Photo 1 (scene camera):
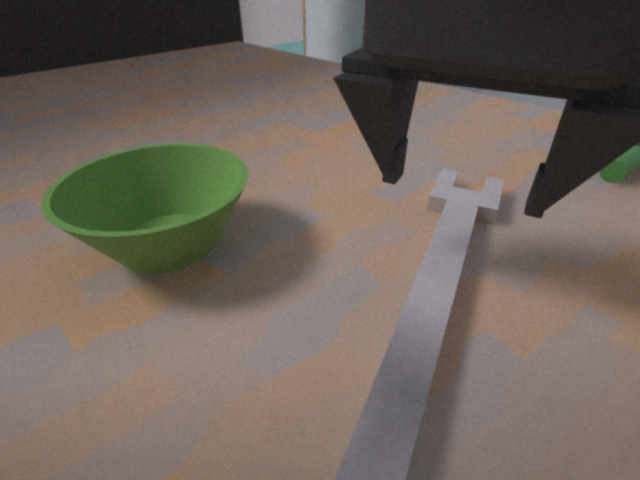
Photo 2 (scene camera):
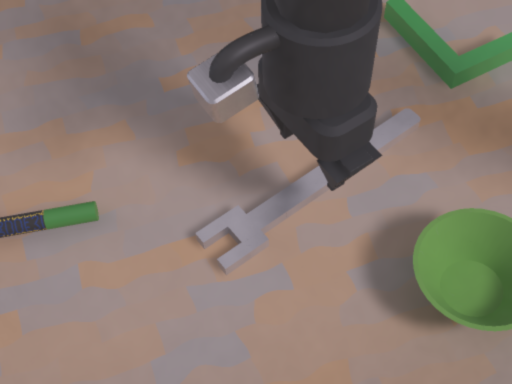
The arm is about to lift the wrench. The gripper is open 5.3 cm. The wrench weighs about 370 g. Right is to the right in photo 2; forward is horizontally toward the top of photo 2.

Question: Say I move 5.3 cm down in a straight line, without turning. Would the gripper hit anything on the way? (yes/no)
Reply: yes
